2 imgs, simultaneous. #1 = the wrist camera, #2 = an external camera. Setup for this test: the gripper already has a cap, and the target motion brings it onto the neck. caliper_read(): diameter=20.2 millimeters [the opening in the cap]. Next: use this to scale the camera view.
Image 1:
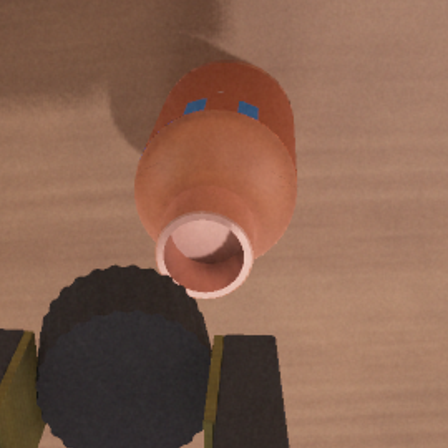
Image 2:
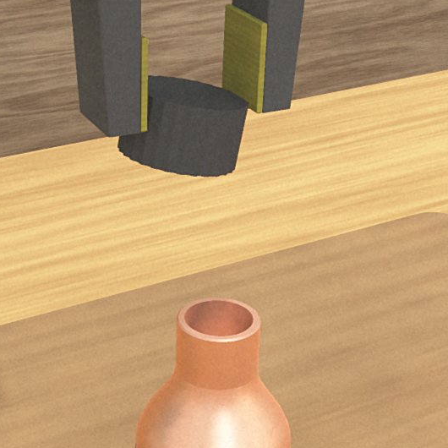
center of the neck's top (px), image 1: (203, 257)
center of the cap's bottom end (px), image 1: (123, 340)
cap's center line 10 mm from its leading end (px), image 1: (126, 376)
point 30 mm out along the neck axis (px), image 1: (189, 340)
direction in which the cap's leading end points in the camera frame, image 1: [-0.19, -0.50, 0.84]
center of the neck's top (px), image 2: (218, 317)
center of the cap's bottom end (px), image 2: (176, 156)
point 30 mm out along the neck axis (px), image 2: (224, 197)
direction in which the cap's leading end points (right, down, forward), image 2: [-0.18, 0.92, 0.34]
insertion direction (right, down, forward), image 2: [-0.02, 0.89, 0.46]
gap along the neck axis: 38.9 mm
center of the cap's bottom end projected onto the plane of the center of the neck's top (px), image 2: (172, 315)
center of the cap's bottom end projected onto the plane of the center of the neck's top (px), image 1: (155, 231)
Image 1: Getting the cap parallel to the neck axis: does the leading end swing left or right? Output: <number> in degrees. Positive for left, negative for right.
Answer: -11
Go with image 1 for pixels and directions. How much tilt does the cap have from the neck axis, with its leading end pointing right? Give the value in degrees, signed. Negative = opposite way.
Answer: -11
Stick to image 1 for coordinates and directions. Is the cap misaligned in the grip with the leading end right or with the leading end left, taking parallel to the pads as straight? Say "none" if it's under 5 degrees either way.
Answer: left
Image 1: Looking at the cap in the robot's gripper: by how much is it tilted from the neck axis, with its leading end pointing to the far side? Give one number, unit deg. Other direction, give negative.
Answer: 5
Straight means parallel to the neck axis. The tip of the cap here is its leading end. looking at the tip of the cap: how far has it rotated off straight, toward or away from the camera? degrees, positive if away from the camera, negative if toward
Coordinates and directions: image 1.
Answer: +5°
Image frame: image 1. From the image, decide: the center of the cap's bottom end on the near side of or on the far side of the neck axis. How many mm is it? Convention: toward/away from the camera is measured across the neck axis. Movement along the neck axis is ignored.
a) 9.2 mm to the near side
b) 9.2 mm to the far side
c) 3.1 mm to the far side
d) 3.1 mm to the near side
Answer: d
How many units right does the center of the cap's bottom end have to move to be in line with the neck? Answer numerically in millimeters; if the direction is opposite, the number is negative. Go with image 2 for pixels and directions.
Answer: 10.5
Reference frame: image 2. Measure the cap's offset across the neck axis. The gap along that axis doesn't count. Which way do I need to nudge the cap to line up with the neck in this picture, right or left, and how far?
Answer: Right, 10.5 mm
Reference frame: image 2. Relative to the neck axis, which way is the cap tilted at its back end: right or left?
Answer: right
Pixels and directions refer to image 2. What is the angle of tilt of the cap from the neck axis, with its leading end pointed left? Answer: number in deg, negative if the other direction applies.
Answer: 9
